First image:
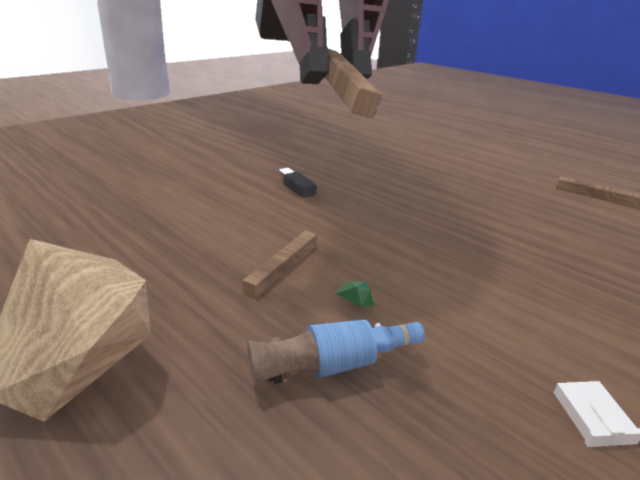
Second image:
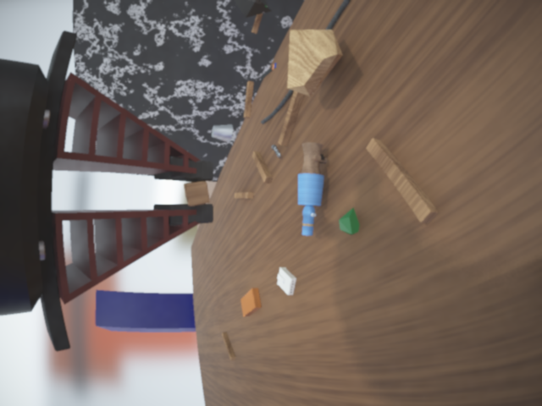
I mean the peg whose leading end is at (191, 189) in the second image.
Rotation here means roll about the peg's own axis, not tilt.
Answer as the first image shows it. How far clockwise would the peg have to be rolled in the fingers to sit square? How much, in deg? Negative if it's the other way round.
-10
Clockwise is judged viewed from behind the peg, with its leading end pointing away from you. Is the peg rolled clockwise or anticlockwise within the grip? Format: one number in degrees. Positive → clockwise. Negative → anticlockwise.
-10
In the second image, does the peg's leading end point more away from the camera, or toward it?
away
